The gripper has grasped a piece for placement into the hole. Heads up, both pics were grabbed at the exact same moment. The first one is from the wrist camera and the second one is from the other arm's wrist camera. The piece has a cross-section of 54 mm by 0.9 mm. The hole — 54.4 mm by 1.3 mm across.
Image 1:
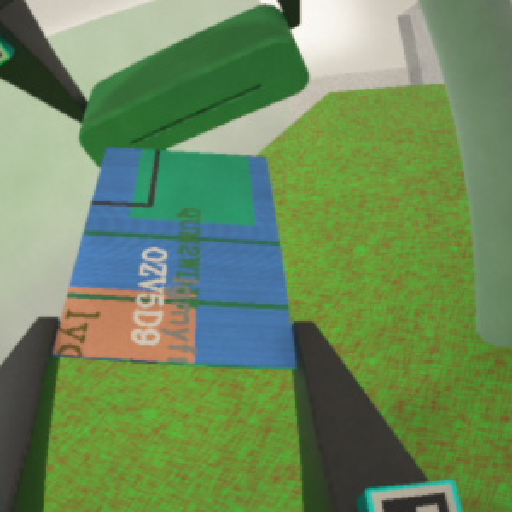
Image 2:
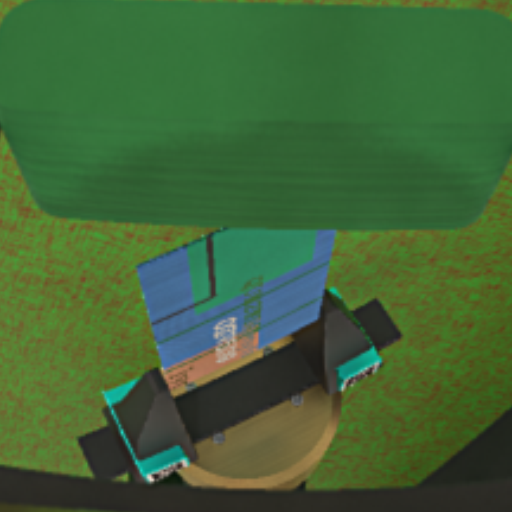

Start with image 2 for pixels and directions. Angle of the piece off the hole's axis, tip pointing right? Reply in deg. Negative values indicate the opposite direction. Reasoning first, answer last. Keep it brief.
Tip at (245, 218)
50 mm back along its center line: (245, 309)
If it were straight, that would be at (246, 299)
The difference has a component of 0.5 px left
At about 3.57 px/mm, that's 0.5 / 3.57 = 0.1 mm
Its back end leans asin(0.1 / 50) = 0° that way
Answer: 0
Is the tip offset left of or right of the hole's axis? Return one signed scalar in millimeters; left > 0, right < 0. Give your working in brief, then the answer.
Tip at (245, 218), hole at (261, 165)
Gap along the axis ≈ 22.5 mm
Pushed straight in, it lands at (246, 166)
Its miss has a component of 15.1 px left
Scale that way ≈ 5.0 px/mm
Offset = 15.1 / 5.0 = 3.0 mm
Answer: 3.0
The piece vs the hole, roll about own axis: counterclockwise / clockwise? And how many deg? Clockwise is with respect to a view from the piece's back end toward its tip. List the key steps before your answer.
Across its tip, its midline runs from (142, 264) to (341, 173)
Matched to the hole, that would run from (133, 213) to (359, 220)
So it's rolled about 31° clockwise
Answer: 31° clockwise
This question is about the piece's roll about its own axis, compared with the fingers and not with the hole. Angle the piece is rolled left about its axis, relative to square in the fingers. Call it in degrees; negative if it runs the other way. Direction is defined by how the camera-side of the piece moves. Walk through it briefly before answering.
Across its tip, its midline runs from (142, 264) to (341, 173)
Square in the fingers, that would run from (141, 262) to (342, 175)
So it's rolled about 1° right
Answer: -1
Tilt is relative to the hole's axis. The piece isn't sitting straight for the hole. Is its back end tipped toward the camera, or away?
Toward
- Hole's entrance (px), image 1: (194, 115)
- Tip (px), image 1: (186, 152)
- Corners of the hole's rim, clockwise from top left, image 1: (132, 141), (258, 85), (259, 88), (134, 144)
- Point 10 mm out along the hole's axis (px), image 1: (194, 129)
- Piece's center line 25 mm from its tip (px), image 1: (183, 196)
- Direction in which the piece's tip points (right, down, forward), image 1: [0.03, -0.68, 0.73]
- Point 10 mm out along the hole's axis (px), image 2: (260, 190)
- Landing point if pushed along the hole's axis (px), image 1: (186, 117)
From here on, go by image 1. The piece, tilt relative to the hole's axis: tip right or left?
Right
